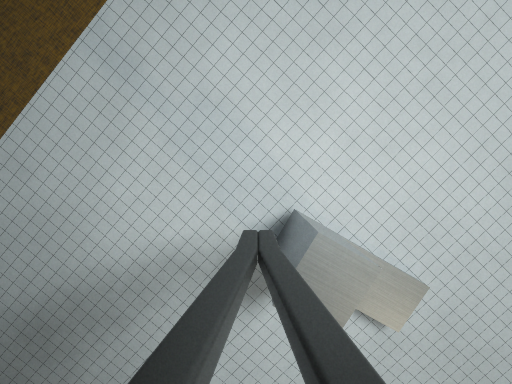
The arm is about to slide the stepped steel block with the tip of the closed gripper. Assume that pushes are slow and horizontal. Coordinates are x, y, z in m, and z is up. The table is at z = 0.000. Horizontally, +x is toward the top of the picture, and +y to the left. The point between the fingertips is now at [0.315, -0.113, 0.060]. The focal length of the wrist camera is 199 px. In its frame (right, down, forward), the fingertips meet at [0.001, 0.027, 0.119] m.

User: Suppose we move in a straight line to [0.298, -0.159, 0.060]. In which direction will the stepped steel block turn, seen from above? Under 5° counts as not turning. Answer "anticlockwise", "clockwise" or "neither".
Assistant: clockwise

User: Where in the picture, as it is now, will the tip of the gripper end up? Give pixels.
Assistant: [333, 266]

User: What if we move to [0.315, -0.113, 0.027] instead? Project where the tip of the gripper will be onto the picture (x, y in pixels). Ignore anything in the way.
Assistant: [258, 223]

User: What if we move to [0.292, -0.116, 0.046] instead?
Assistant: [261, 263]

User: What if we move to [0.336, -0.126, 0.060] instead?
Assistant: [279, 203]

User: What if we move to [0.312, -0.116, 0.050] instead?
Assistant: [262, 236]

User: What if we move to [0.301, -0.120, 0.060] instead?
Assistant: [269, 260]

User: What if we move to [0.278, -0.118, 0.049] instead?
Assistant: [264, 286]

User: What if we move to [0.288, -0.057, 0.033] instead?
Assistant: [183, 260]
